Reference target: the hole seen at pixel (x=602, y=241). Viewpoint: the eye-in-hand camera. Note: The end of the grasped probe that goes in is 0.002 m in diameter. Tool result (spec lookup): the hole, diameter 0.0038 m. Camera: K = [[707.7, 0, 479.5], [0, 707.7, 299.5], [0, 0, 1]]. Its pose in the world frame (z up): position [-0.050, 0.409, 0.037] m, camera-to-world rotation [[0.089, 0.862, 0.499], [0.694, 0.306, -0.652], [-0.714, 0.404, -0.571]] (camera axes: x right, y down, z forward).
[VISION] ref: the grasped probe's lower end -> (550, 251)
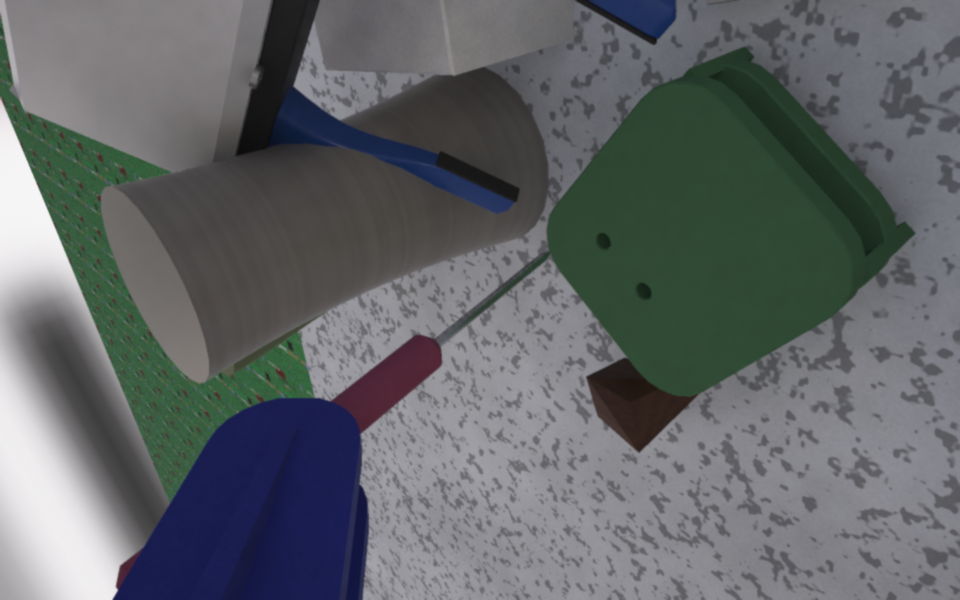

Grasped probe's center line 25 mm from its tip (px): (476, 311)
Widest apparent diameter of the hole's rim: 17 px
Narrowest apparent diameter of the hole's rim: 13 px
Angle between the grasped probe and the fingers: 41 deg

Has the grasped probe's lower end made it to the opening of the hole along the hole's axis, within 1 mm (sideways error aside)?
No
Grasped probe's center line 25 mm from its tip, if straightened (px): (466, 297)
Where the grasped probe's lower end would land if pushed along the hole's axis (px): (585, 232)

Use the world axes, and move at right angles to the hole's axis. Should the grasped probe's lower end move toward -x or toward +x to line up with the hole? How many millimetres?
+x, 1.0 mm

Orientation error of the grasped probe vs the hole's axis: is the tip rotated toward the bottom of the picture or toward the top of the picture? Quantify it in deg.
Up, 8 deg

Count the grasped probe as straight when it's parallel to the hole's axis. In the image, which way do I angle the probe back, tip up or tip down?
Tip down

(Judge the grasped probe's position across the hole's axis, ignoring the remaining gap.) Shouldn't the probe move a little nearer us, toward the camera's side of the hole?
Yes

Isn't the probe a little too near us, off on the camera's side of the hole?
No

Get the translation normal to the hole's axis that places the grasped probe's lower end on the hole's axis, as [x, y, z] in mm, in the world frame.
[1.0, 4.9, 0.0]

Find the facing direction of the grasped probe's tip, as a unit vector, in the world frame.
[-0.10, -0.08, -0.99]

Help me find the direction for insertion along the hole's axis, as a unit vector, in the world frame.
[0.00, 0.00, -1.00]
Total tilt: 8 deg
